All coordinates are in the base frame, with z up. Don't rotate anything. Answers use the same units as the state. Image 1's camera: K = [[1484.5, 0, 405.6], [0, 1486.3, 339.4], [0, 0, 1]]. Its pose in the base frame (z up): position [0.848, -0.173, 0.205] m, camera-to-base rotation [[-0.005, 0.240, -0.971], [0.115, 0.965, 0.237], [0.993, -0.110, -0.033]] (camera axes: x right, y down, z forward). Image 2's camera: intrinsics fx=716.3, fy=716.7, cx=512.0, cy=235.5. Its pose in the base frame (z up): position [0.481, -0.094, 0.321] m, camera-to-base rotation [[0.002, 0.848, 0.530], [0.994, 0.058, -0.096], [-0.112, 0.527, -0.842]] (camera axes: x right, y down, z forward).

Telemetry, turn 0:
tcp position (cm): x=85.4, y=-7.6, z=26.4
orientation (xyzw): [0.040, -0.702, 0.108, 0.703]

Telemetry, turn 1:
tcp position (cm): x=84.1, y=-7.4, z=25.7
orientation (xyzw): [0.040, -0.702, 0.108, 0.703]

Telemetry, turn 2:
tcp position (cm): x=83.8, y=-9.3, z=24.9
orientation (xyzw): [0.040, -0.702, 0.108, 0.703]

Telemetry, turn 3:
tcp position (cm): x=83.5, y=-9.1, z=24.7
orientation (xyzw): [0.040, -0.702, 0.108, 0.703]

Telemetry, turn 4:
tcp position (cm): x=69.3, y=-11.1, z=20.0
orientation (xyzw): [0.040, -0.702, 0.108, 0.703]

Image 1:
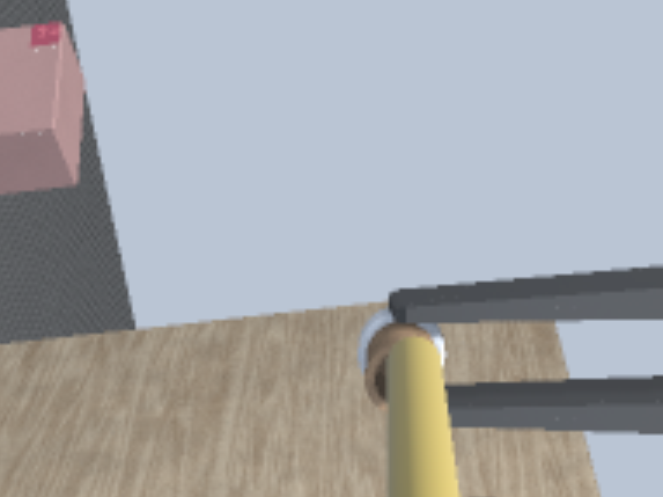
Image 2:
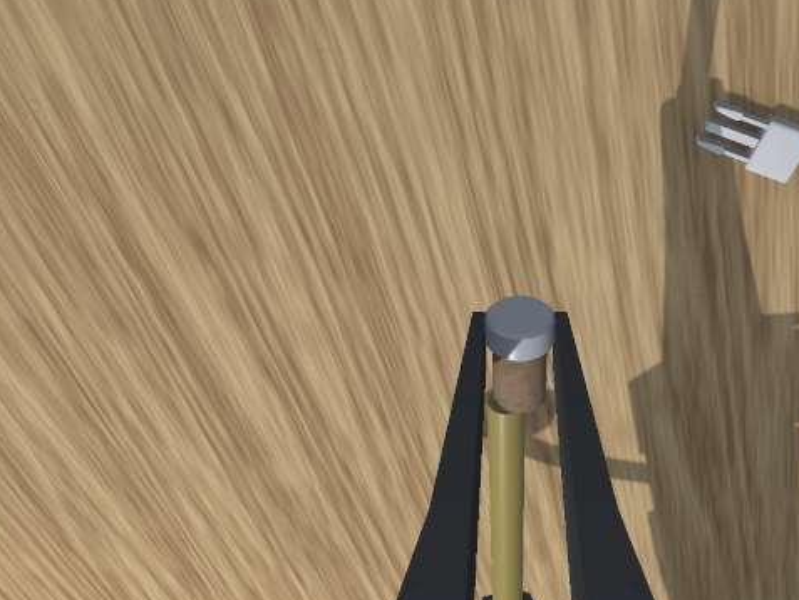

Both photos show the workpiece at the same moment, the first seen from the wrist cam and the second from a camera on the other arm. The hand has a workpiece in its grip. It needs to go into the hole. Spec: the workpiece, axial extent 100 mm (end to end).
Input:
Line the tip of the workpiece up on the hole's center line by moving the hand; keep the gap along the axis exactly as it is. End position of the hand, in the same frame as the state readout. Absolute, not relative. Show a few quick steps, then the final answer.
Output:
Now at x=69.3, y=-11.1, z=20.0
Move by x=0.0, y=0.3, z=-0.2
x: 69.3 + 0.0 = 69.3
y: -11.1 + 0.3 = -10.8
z: 20.0 - 0.2 = 19.8
So: x=69.3, y=-10.8, z=19.8
